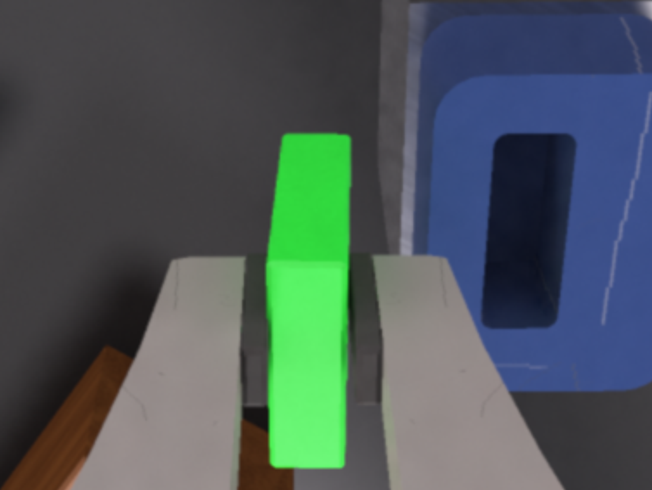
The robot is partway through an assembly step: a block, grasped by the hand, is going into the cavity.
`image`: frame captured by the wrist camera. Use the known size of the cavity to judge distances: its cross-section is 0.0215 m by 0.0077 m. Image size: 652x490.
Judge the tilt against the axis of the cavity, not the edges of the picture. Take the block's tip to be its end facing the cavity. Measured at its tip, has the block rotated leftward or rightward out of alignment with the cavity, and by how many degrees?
Rightward, 3°
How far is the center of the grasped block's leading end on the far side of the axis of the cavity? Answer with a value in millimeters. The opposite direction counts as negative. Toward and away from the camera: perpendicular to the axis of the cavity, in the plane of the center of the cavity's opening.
-6
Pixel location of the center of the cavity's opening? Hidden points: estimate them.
(526, 235)
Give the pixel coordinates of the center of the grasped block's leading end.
(316, 229)
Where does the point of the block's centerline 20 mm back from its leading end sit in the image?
(308, 345)
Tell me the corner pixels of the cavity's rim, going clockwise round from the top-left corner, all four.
(494, 133), (577, 132), (556, 328), (479, 328)
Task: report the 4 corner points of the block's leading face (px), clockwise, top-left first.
(282, 132), (350, 132), (347, 319), (284, 318)
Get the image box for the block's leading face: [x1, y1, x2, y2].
[282, 132, 350, 319]
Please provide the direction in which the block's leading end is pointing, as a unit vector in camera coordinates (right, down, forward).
[0.04, -0.53, 0.85]
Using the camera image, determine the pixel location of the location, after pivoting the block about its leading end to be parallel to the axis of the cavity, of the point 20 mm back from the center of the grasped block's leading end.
(320, 345)
